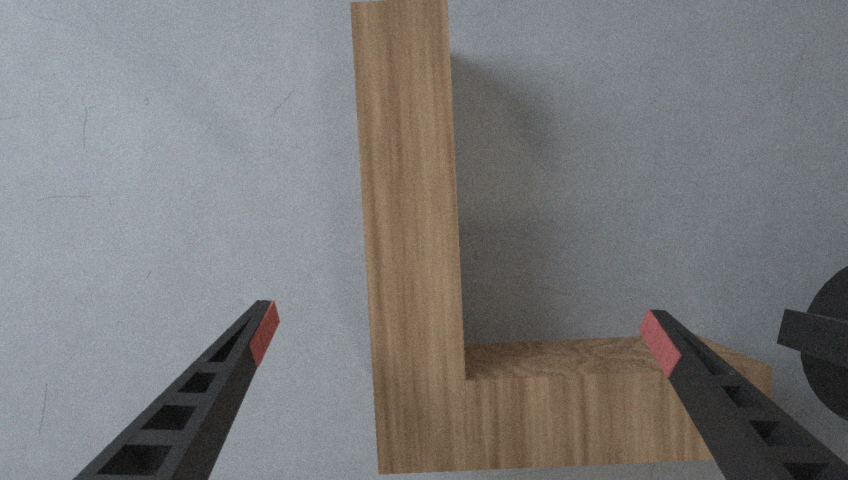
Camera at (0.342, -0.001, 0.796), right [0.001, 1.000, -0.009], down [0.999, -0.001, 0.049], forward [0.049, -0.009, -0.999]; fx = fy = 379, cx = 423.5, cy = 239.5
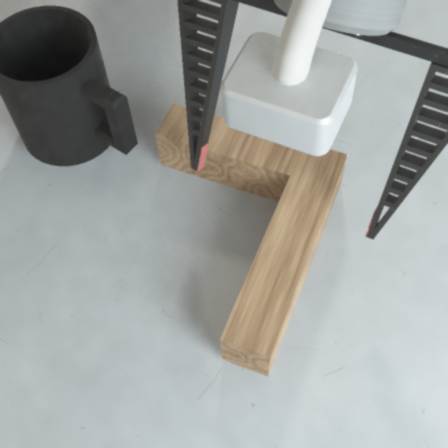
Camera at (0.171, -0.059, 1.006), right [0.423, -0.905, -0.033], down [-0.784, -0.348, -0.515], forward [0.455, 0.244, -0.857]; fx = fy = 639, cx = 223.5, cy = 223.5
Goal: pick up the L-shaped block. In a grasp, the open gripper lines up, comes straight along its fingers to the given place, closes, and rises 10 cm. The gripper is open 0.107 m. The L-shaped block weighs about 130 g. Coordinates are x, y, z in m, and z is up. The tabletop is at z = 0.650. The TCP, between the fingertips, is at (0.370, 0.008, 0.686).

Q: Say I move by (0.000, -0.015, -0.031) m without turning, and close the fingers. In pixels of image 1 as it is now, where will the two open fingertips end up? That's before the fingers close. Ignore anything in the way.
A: (268, 291) and (554, 298)

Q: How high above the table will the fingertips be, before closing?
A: 0.006 m

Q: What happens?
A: A finger hits the L-shaped block on the way in.
